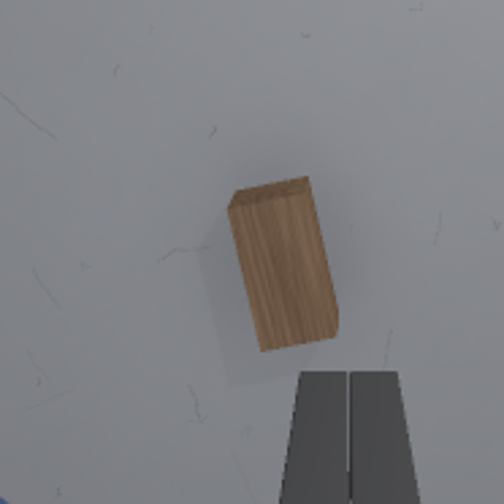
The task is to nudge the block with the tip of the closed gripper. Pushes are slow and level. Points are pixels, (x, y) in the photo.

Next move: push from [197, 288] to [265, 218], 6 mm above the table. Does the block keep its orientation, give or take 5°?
No.
